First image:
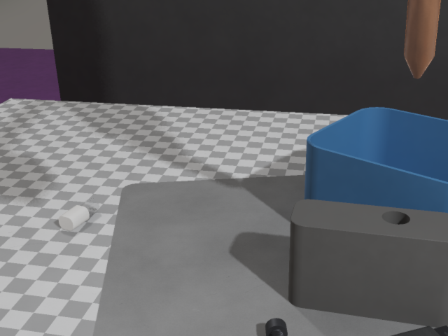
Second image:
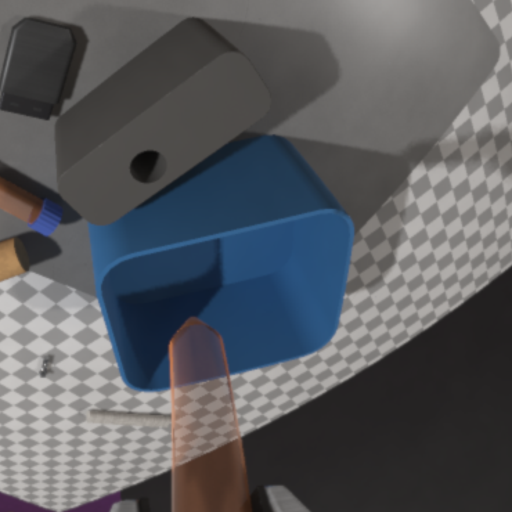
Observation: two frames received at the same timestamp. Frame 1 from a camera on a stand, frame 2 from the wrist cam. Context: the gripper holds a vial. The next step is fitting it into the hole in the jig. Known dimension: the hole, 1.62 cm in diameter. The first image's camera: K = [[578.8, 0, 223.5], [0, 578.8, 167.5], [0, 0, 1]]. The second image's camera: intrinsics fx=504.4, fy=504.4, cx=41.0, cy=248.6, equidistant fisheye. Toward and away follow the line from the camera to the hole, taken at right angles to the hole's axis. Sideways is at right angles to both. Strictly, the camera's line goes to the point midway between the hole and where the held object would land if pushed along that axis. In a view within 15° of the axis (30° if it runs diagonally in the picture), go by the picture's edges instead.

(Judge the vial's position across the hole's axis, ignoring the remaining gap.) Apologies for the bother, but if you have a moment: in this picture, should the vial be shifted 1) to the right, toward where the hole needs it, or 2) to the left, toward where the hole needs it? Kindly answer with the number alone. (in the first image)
2
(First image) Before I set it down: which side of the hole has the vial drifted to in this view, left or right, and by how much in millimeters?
Right, 2.5 millimeters
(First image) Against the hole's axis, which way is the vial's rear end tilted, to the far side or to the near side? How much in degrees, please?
19° to the near side
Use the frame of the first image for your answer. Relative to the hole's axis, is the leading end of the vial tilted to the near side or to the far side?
far side
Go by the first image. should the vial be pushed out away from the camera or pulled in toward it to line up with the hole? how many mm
pulled in toward the camera, 2.9 mm
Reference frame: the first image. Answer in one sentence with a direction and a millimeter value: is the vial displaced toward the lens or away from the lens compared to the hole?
It is displaced 2.9 mm away from the lens.
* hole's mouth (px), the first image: (396, 217)
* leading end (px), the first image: (416, 76)
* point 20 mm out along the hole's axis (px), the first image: (399, 187)
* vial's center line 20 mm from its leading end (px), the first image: (420, 43)
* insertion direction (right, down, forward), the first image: [0.02, 0.91, 0.41]
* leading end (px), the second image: (193, 322)
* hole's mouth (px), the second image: (148, 167)
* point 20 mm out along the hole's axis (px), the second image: (157, 192)
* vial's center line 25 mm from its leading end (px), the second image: (199, 372)
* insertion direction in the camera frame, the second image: [0.00, -0.63, 0.78]
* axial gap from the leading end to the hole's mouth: 85.0 mm
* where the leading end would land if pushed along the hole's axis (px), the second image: (147, 174)
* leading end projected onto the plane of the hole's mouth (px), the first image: (400, 215)
